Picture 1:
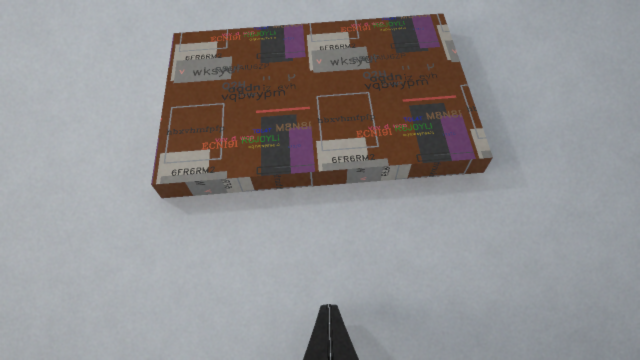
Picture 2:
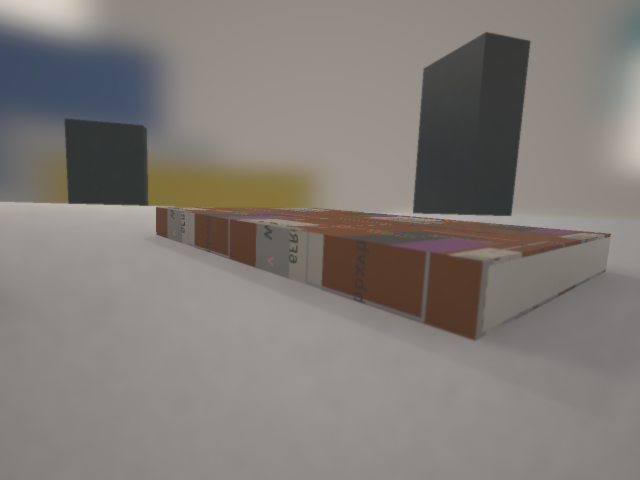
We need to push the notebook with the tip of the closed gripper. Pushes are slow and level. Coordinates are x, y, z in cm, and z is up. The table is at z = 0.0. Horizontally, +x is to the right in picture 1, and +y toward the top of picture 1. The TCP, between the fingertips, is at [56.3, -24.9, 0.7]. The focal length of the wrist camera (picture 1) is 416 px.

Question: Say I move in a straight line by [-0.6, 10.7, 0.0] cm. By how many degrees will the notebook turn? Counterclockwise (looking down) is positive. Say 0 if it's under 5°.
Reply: 0
